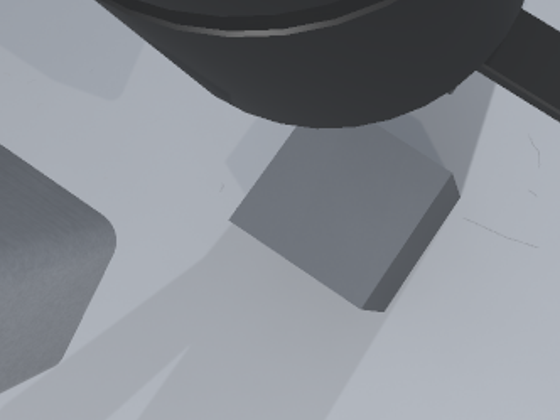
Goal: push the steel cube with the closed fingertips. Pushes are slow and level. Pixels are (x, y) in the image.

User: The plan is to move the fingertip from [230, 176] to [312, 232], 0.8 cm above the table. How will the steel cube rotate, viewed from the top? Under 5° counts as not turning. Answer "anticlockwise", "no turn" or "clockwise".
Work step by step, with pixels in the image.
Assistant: In the image, it goes mostly right.
The center of mass is at [355, 207]. Projected to the push's height, it's at [362, 213].
The push's line passes below the center of mass.
Pushing right, below the center of mass, turns it counterclockwise.
Answer: anticlockwise
